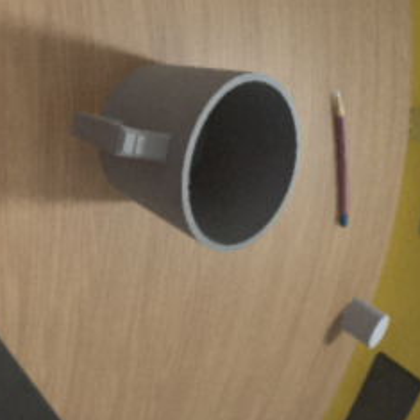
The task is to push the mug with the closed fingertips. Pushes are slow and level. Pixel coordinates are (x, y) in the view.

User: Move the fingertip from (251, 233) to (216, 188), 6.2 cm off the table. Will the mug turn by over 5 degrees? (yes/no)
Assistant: yes
